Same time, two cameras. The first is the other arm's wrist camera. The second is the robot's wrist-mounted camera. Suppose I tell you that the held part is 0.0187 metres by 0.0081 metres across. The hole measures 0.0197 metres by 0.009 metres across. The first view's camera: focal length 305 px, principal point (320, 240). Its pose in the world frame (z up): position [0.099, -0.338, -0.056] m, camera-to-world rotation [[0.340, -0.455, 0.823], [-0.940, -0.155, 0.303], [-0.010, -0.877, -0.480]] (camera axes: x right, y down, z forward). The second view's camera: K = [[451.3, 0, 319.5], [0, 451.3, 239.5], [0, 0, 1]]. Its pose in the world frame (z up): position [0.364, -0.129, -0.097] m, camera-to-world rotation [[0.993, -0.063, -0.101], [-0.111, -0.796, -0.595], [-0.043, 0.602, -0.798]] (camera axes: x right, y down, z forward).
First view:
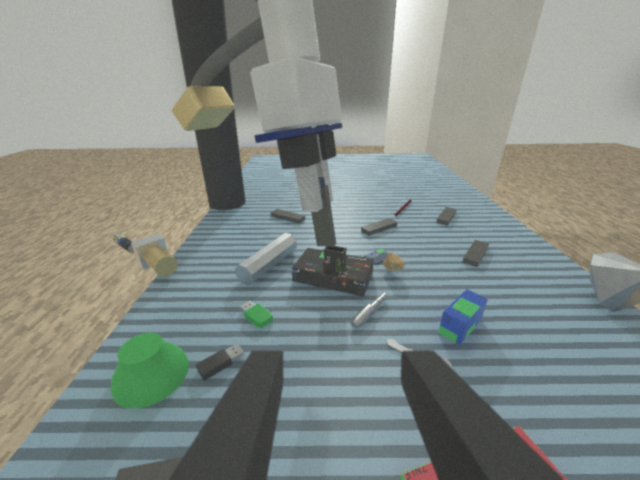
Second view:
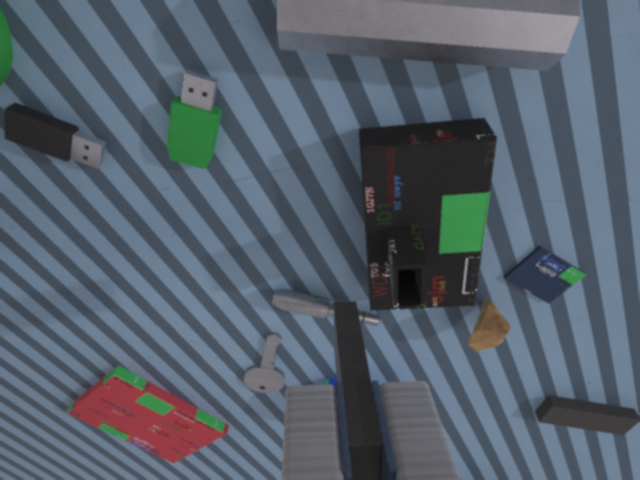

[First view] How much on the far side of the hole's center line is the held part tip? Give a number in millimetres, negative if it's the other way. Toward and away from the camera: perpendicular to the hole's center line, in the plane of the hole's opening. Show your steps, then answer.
The first view: tip at (326, 245), hole at (335, 248)
The second view: tip at (344, 322), hole at (409, 288)
Let g be the gap along the axis, d the offset away from the first view's camera, and s the offset to the right in the first view
s ≈ -9.0 mm
In the first view it looks 3.3 mm out along the axis: 0.86 g + 0.5 d + 0.01 s = 3.3
In the second view it looks -25.0 mm across the axis (right is positive): 0.98 d + 0.18 s = -25.0
Solving: g = 17.8 mm, d = -23.9 mm
Final answer: -23.9
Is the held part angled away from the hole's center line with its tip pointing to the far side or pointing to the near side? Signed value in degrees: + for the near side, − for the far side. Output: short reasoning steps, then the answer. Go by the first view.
If it were straight, the held part would be seen about 60° from end-on
It's seen about 69° from end-on
Its back end leans 69 - 60 = 9° to the far side, so its tip points to the near side
Final answer: 9
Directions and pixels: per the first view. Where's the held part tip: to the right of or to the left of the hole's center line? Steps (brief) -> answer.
Tip at (326, 245), hole at (335, 248)
Gap along the axis ≈ 17.8 mm
Pushed straight in, it lands at (326, 260)
Its miss has a component of 8.4 px left
Scale that way ≈ 0.93 px/mm
Offset = 8.4 / 0.93 = 9.0 mm
Final answer: left
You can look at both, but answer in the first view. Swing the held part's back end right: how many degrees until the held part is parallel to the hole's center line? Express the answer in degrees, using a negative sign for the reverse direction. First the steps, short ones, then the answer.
Tip at (326, 245)
30 mm back along its center line: (322, 217)
If it were straight, that would be at (326, 218)
The difference has a component of 4.6 px left
At about 1.02 px/mm, that's 4.6 / 1.02 = 4.5 mm
Its back end leans asin(4.5 / 30) = 9° that way, so its tip points right
Final answer: 9
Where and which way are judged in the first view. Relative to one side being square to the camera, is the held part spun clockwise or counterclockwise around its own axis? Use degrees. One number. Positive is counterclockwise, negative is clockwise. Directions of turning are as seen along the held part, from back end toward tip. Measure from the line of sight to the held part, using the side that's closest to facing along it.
-28
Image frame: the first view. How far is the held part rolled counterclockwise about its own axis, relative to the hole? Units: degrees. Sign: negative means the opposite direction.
-5
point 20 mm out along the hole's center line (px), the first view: (335, 232)
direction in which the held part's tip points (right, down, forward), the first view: [0.15, 0.93, 0.33]
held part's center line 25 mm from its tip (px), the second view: (350, 370)
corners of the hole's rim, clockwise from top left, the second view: (397, 269), (422, 268), (420, 305), (398, 306)
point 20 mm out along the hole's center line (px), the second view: (416, 326)
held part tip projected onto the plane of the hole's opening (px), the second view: (344, 288)
